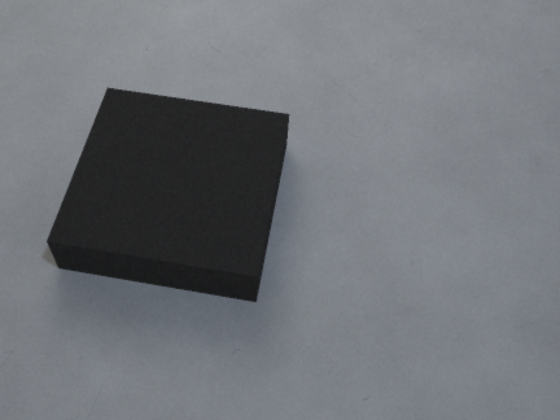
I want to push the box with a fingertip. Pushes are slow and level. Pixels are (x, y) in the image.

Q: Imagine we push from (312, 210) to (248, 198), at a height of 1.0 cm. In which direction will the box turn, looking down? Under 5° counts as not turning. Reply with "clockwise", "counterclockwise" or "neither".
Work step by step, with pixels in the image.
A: In the image, it goes mostly left.
The center of mass is at (177, 188).
The push's line passes through the center of mass.
Pushing left, through the center of mass, slides it with almost no turn.
Answer: neither
